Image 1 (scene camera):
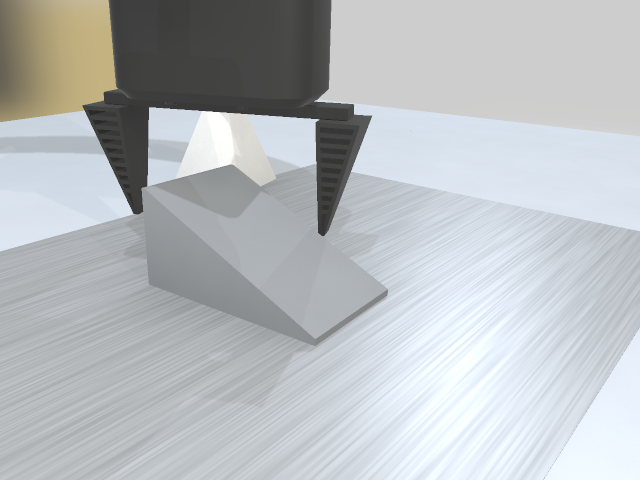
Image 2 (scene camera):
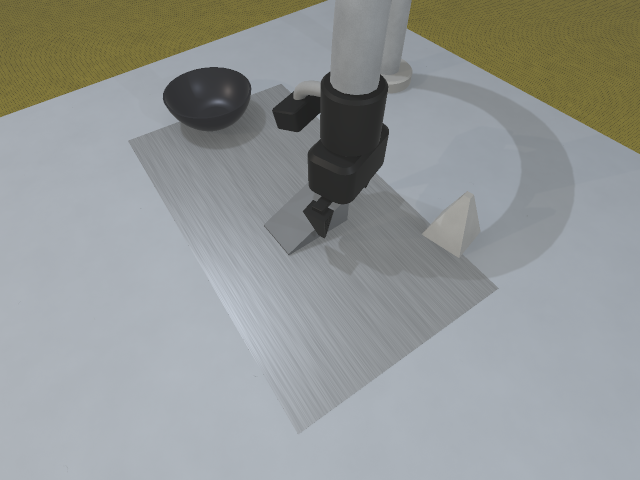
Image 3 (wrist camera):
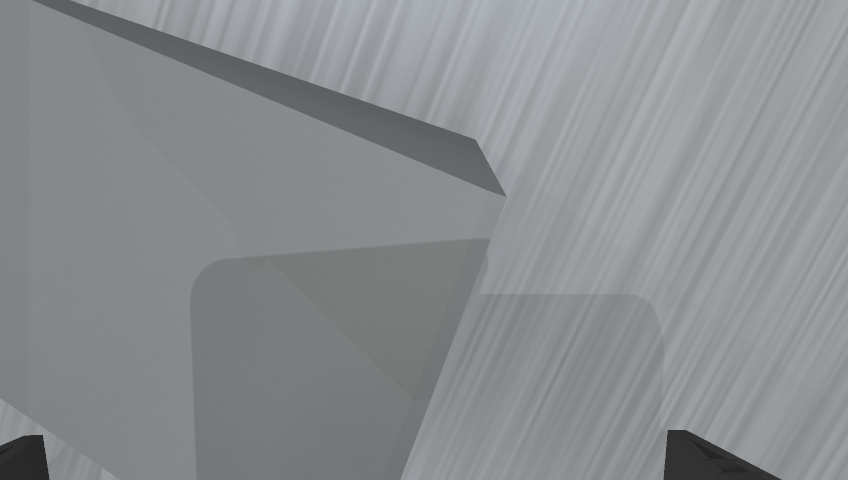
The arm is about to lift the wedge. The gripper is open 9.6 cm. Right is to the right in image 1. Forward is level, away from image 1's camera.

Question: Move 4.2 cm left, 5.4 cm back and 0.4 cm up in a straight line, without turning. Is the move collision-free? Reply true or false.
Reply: false
